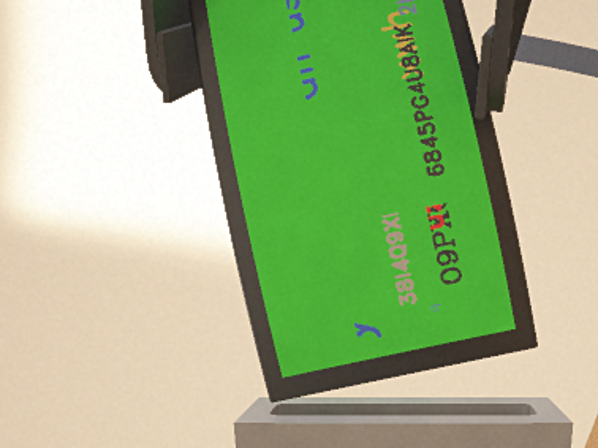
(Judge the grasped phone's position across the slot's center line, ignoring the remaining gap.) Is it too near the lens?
Yes

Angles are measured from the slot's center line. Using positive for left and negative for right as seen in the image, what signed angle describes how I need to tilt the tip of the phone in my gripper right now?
12.0°
